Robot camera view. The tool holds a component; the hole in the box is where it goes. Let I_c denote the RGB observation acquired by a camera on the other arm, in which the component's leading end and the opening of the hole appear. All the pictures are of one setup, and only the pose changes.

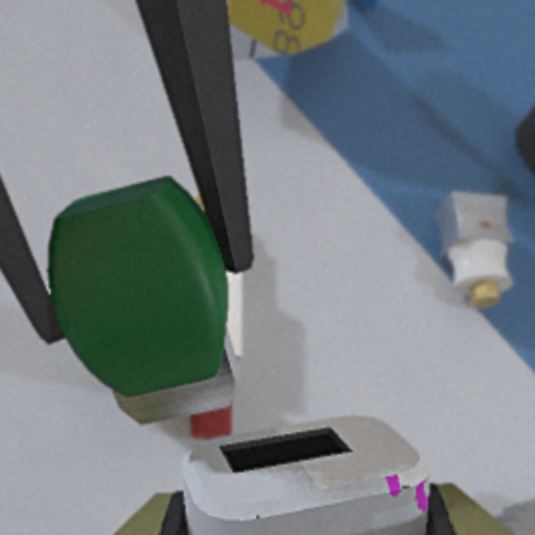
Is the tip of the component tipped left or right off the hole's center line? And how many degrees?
Right, 11.6 deg

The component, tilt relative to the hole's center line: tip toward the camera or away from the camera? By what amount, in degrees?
Away, 1.8 deg

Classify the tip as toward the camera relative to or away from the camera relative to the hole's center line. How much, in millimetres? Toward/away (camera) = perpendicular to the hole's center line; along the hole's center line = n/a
Toward, 0.2 mm

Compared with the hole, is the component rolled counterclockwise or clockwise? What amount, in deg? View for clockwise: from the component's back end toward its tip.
Clockwise, 17.0 deg
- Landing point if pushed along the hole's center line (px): (192, 455)

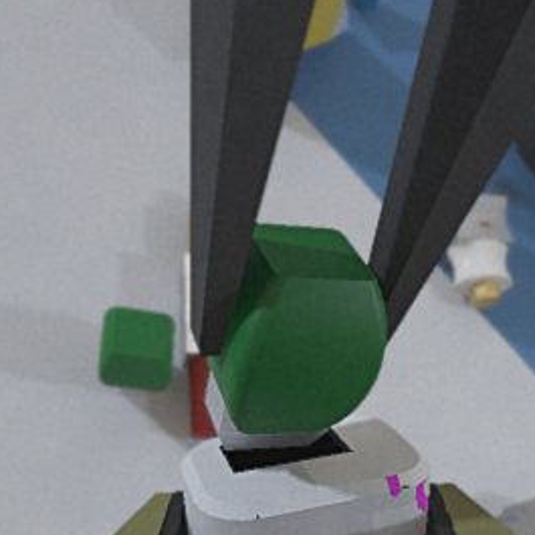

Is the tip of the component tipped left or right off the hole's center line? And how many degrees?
Left, 14.1 deg

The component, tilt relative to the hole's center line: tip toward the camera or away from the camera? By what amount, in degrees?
Away, 14.6 deg

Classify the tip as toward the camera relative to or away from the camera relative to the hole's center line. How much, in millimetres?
Toward, 0.9 mm

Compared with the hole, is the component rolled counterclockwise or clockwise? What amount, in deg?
Counterclockwise, 2.1 deg
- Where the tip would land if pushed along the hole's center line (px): (263, 452)

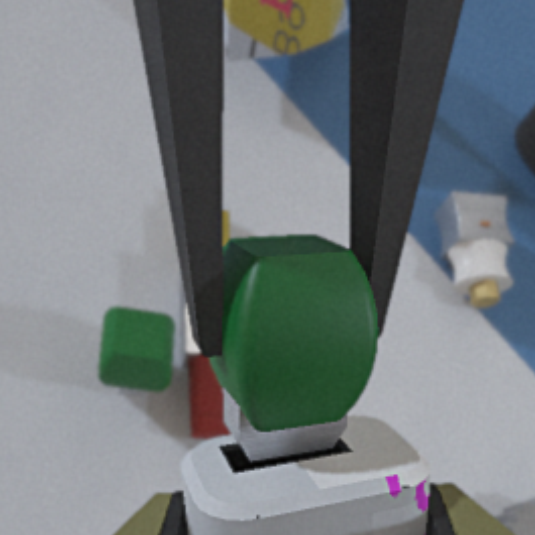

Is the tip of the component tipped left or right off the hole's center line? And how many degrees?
Left, 2.7 deg

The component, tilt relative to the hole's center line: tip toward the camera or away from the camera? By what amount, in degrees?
Toward, 0.6 deg

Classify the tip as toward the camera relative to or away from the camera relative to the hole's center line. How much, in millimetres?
0.0 mm

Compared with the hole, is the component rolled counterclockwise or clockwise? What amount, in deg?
Counterclockwise, 3.0 deg
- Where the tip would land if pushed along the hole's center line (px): (285, 448)

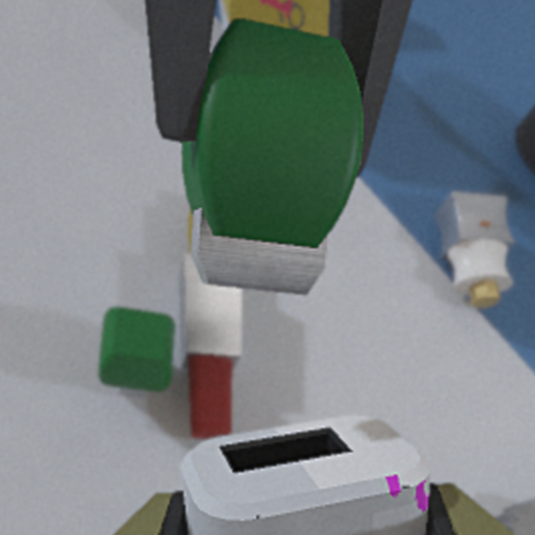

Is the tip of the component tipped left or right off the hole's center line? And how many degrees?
Left, 8.3 deg

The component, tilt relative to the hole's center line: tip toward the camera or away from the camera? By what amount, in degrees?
Toward, 13.4 deg

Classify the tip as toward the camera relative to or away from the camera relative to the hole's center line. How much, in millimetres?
Toward, 0.1 mm

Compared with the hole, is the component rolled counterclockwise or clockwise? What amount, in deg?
Clockwise, 4.0 deg
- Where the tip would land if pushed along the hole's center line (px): (263, 450)

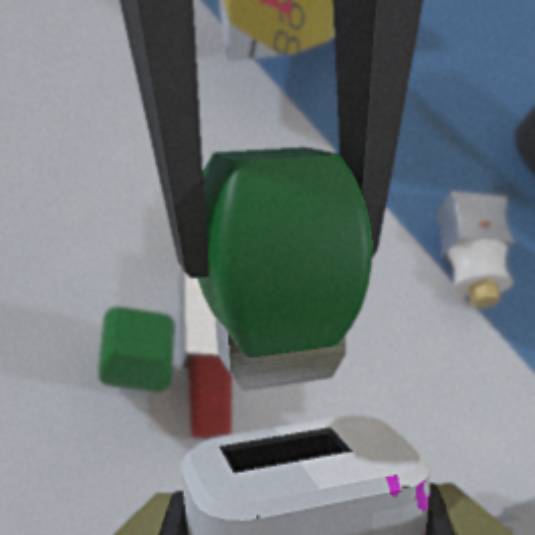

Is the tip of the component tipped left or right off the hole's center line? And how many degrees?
0.0 deg

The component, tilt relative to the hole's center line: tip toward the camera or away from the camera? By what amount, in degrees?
0.0 deg

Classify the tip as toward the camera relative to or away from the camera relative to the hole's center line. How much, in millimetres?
0.0 mm

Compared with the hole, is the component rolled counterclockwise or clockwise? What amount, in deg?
0.0 deg
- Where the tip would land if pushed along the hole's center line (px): (284, 448)

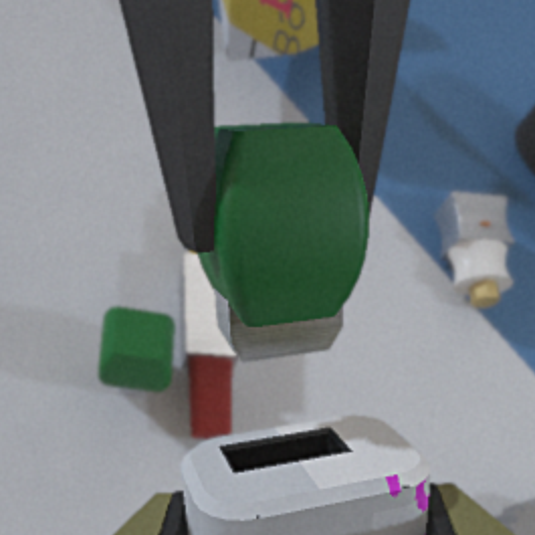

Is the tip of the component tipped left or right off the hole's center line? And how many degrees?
Left, 0.1 deg

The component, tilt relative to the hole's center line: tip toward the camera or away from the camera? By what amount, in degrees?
0.0 deg

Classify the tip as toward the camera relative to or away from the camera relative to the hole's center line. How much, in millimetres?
Away, 3.8 mm

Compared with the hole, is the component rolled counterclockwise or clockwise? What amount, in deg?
Counterclockwise, 1.4 deg
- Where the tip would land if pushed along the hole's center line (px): (283, 437)

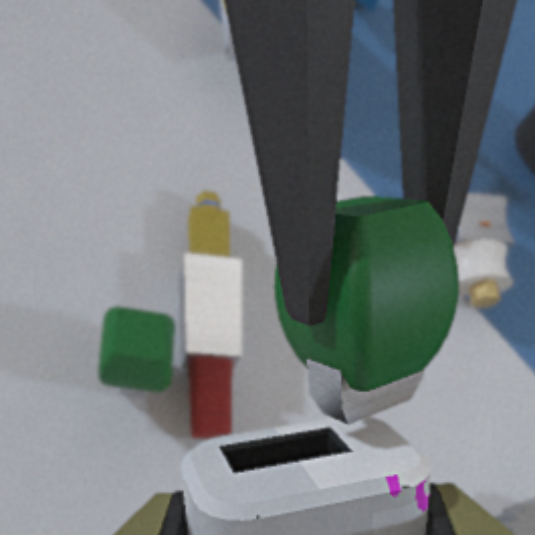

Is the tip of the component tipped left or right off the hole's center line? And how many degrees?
Right, 2.5 deg

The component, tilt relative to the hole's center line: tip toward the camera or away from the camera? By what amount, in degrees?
Toward, 0.4 deg

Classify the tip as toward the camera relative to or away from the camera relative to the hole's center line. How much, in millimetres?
Away, 5.6 mm

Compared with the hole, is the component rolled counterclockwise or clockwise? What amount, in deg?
Counterclockwise, 18.8 deg
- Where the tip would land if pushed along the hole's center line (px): (367, 431)

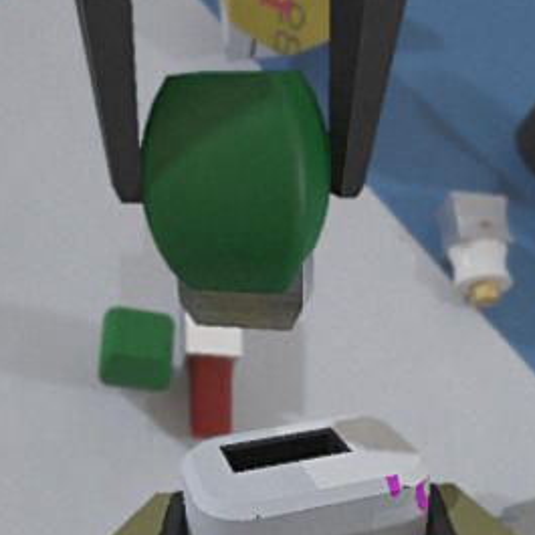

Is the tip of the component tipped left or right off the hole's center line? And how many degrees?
Left, 0.5 deg

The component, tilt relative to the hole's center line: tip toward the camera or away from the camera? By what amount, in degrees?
Away, 2.3 deg

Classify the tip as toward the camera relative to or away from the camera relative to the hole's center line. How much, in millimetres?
Toward, 0.8 mm

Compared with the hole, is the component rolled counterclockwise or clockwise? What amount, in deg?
Clockwise, 30.5 deg
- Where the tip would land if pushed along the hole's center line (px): (256, 452)
